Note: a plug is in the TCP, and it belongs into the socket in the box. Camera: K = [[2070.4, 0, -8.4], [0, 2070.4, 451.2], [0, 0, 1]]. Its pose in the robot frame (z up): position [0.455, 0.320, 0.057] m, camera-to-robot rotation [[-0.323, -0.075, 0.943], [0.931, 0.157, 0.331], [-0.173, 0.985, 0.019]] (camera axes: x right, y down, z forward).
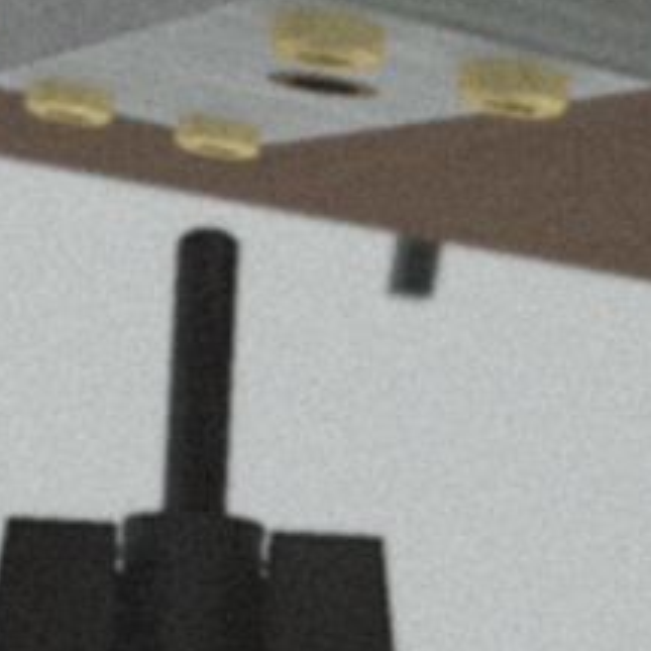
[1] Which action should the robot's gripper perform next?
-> Tilt the plug's back end 7° to the left and 13° further from the camera, pivoting on its tip. Move the plug 5.3 mm to the right and 1.1 mm further from the camera. Then slide it straight in.
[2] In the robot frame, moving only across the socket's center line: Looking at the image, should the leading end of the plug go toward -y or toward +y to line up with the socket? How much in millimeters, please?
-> 5.2 mm +y
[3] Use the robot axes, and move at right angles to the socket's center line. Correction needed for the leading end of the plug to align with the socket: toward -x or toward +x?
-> -x
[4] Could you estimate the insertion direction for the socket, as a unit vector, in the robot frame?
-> [0.00, 0.00, -1.00]
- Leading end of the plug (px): [208, 233]
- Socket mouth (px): [322, 84]
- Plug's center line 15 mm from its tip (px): [196, 473]
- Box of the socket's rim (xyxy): [286, 76, 359, 93]
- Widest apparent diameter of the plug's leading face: 46 px
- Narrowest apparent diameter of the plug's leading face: 15 px
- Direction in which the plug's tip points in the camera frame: [0.07, -0.97, 0.21]
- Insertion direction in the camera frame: [0.17, -0.98, -0.02]
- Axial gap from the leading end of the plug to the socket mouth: 10.2 mm
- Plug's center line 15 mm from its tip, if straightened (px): [165, 475]
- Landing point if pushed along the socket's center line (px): [237, 68]
